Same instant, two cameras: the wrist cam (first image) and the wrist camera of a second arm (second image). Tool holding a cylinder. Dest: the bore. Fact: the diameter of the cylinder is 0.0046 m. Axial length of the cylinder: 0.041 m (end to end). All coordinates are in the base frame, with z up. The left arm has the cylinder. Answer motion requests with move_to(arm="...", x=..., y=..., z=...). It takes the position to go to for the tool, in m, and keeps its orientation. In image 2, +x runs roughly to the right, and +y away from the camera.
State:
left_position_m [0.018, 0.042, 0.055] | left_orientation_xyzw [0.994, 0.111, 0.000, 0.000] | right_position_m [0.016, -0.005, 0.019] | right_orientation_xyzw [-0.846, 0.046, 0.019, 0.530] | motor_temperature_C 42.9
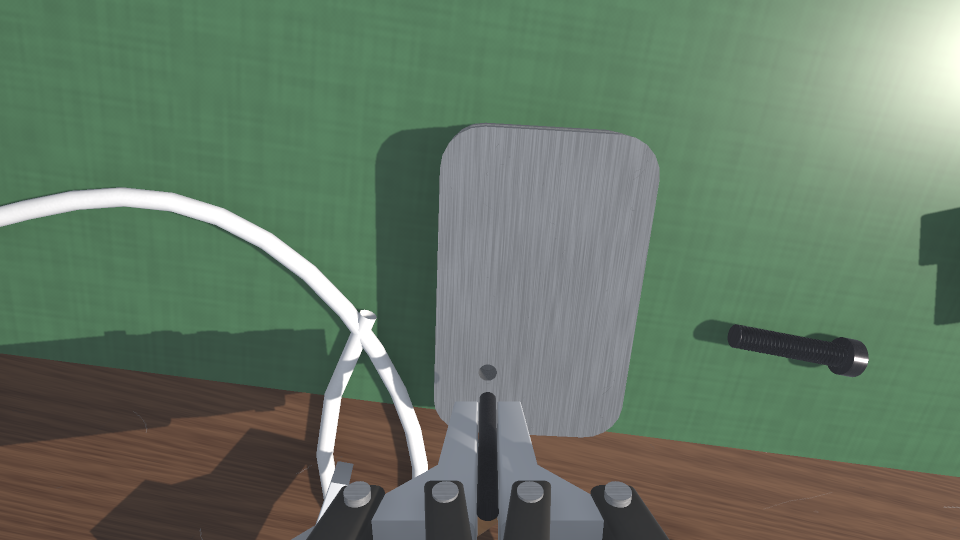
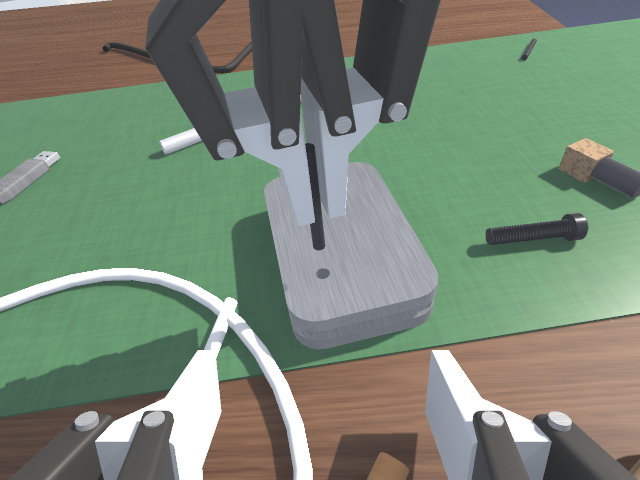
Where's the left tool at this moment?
[0.018, 0.042, 0.055]

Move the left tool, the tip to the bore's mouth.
move_to(arm="left", x=0.018, y=0.042, z=0.040)

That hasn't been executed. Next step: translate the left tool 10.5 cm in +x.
move_to(arm="left", x=0.123, y=0.042, z=0.055)
